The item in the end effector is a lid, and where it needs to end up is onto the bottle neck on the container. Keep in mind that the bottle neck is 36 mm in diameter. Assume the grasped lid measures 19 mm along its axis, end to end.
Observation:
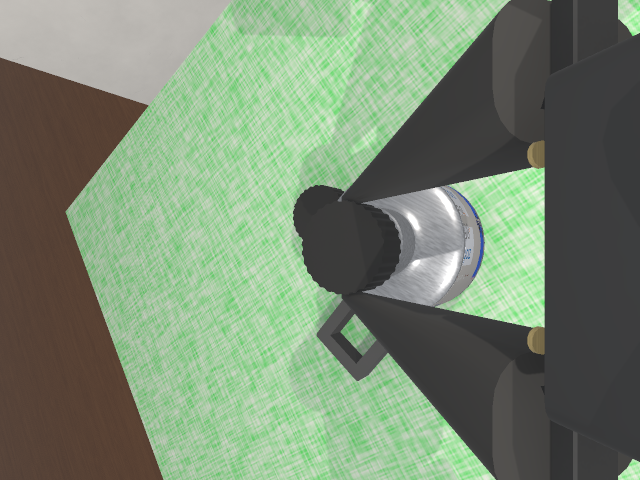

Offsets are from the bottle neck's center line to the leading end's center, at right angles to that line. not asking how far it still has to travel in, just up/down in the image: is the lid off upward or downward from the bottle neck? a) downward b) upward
a

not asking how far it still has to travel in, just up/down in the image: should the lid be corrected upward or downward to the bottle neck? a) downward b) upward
b

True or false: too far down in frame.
True
